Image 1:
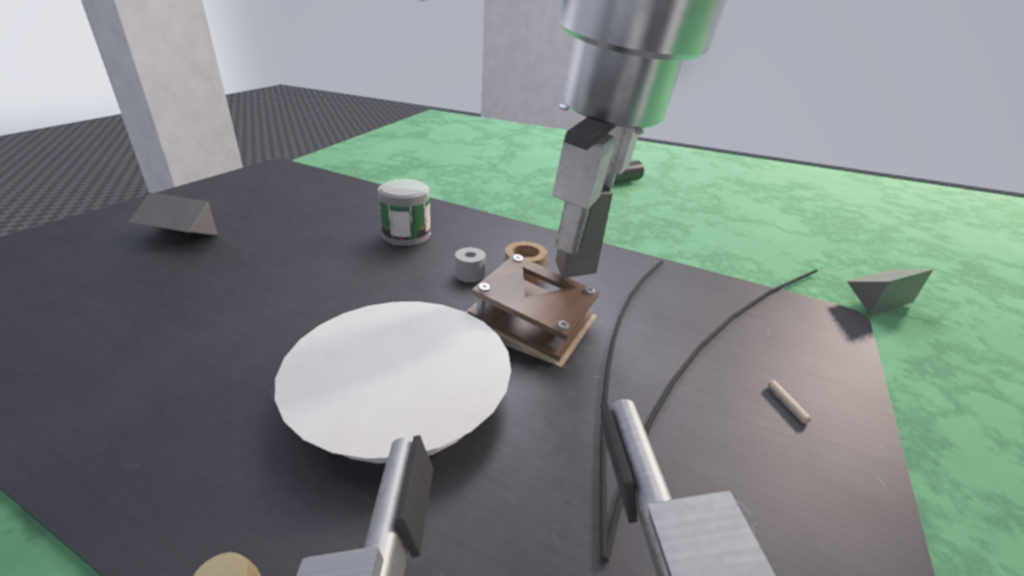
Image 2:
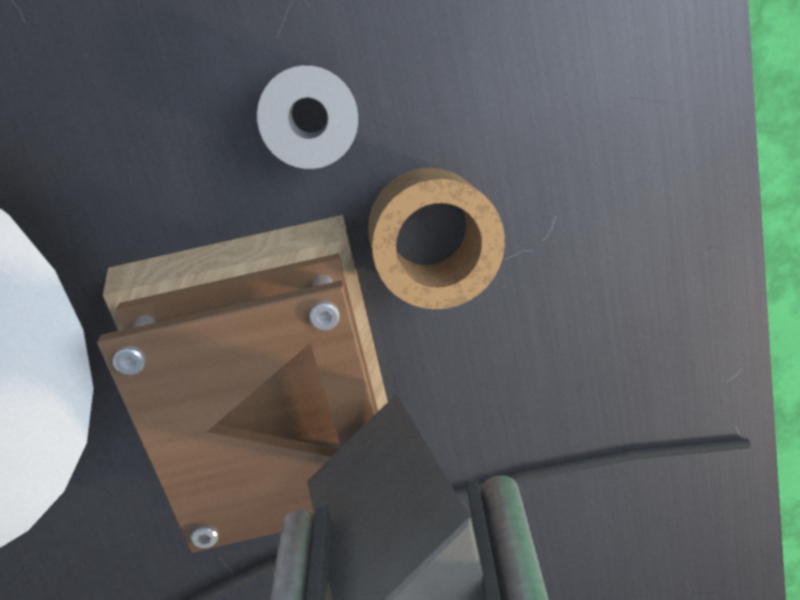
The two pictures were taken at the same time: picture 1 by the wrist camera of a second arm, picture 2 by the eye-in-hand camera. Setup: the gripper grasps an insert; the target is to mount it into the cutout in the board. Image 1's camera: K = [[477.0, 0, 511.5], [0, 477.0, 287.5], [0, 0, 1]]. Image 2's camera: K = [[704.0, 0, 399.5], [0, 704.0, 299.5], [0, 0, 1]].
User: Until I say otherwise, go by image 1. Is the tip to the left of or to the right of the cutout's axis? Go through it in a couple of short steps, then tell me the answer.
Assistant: Tip at (571, 271), cutout at (538, 283)
Gap along the axis ≈ 6.6 mm
Pushed straight in, it lands at (568, 279)
Its miss has a component of 27.6 px to the right
Scale that way ≈ 1.54 px/mm
Offset = 27.6 / 1.54 = 17.9 mm
So: Right
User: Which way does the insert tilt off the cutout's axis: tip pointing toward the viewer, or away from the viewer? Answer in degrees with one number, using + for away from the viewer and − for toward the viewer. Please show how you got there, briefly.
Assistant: If it were straight, the insert would be seen about 59° from end-on
It's seen about 69° from end-on
Its tail end leans 69 - 59 = 10° away from the viewer, so its tip points toward the viewer
So: -10
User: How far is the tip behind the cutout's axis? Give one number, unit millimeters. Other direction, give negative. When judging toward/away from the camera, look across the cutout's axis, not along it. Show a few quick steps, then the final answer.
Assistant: Image 1: tip at (571, 271), cutout at (538, 283)
Image 2: tip at (375, 457), cutout at (287, 413)
Let g be the gap along the axis, d the offset away from image 1's camera, and s the offset to the right in image 1
s ≈ 17.9 mm
In image 1 it looks 12.7 mm out along the axis: 0.83 g + 0.55 d - 0.02 s = 12.7
In image 2 it looks 21.2 mm across the axis (right is positive): 0.84 d + 0.54 s = 21.2
Solving: g = 6.6 mm, d = 13.7 mm
So: +13.7
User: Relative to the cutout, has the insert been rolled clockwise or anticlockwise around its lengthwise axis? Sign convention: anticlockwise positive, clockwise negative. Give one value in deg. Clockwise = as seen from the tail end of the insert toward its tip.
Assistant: 0
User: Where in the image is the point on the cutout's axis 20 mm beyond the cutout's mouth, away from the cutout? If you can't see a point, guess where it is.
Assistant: (545, 257)
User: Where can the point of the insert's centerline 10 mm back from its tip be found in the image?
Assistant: (573, 257)
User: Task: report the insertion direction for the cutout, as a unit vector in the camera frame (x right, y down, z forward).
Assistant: [-0.18, 0.80, 0.57]
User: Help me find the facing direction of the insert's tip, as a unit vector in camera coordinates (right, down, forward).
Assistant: [-0.12, 0.91, 0.41]
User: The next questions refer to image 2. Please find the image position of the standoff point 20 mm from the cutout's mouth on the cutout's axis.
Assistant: (285, 466)
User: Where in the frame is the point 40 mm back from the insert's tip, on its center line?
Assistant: (418, 558)
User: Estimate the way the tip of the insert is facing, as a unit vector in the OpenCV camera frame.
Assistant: [-0.23, -0.26, 0.94]
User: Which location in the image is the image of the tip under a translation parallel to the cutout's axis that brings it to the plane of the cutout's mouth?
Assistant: (373, 440)
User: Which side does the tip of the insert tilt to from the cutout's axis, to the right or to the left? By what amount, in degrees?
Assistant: Left, 7°
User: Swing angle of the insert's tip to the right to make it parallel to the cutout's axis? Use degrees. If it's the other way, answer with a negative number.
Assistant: +7
